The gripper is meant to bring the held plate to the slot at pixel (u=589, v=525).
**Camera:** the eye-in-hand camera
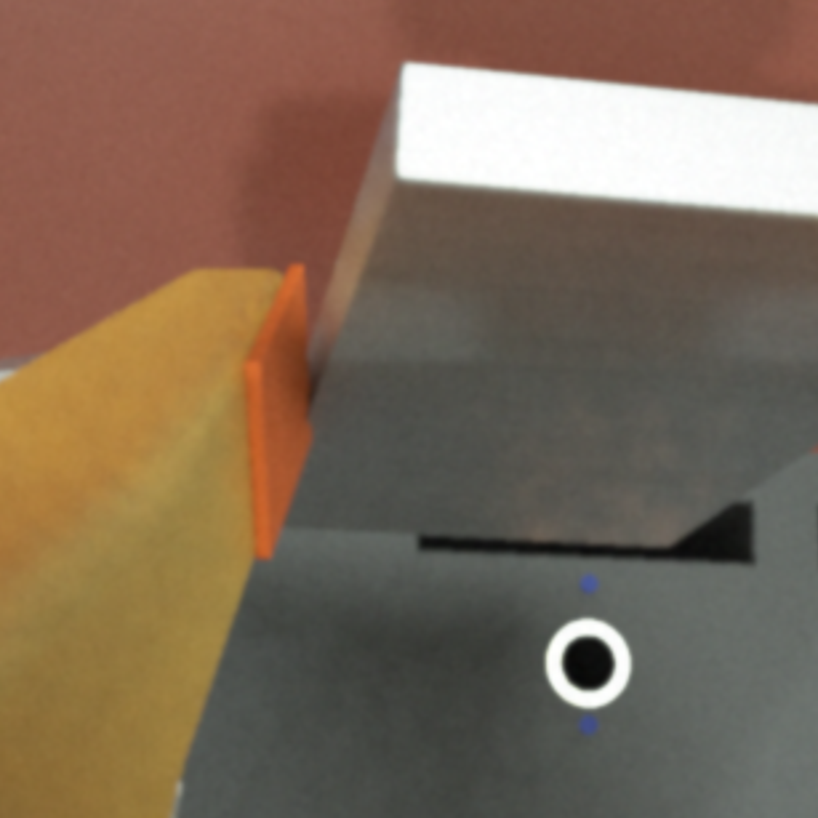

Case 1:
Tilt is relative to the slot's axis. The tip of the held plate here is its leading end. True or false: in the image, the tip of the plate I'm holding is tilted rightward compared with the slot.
False
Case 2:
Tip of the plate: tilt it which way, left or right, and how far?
2° to the right
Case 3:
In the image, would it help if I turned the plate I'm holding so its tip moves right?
Yes
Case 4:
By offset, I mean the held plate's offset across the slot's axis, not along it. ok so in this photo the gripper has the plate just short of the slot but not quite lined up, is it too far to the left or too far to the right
too far to the left
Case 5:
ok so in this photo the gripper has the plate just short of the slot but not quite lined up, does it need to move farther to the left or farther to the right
farther to the right
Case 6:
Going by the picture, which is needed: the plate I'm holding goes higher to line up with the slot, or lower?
higher
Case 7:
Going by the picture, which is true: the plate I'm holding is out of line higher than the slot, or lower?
lower
